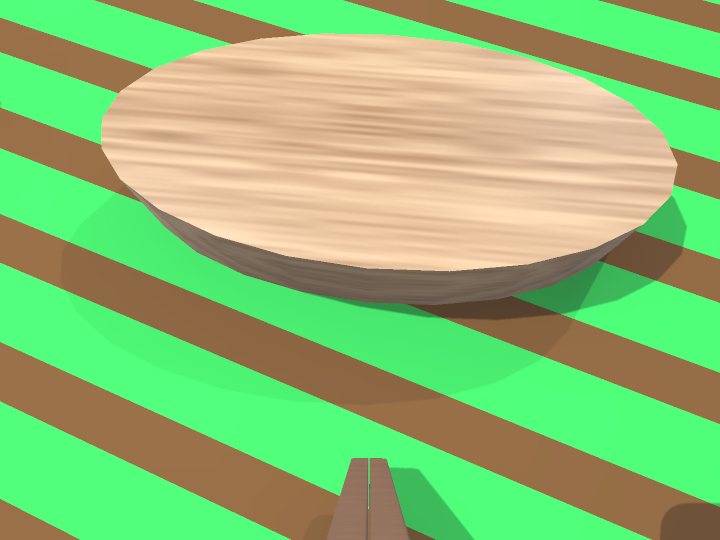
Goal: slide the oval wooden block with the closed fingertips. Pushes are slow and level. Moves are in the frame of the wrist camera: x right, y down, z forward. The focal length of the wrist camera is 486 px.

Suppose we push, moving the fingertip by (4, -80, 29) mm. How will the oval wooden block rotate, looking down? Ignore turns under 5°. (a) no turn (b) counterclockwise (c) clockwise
a

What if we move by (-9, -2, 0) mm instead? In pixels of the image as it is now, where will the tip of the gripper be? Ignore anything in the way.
(332, 459)

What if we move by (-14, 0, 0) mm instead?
(312, 468)

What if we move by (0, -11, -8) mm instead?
(368, 433)

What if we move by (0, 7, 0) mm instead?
(369, 495)
